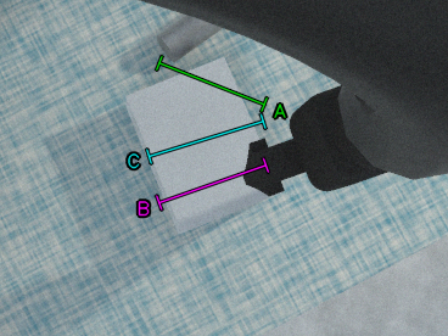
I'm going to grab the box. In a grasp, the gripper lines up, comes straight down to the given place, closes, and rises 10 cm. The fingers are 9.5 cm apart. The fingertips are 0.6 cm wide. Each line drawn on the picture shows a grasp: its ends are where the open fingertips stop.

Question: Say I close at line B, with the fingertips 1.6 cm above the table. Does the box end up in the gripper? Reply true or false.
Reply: true
